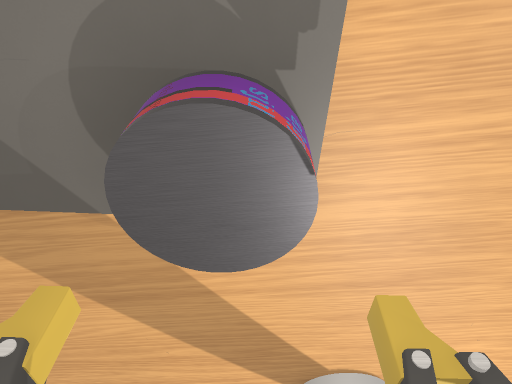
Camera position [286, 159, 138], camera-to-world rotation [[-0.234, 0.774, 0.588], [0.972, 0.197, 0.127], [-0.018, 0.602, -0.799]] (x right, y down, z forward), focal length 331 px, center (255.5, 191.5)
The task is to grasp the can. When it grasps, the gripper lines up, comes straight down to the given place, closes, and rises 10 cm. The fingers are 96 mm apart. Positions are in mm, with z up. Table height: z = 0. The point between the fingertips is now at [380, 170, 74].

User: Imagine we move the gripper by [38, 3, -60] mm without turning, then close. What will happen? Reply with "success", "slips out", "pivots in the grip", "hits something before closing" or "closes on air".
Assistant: slips out

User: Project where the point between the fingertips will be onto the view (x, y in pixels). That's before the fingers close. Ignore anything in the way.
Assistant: [226, 248]

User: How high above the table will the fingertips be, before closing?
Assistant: 15 mm
